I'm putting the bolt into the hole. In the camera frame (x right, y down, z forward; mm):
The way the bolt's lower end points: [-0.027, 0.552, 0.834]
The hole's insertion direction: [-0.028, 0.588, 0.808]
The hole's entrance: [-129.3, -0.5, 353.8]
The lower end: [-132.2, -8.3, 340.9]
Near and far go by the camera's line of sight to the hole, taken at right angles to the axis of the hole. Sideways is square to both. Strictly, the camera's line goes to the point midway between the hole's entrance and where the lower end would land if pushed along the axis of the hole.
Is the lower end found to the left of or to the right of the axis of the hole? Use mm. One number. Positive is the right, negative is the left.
-3

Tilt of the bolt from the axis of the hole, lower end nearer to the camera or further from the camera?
Further

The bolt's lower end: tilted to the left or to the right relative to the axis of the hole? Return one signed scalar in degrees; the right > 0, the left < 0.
1
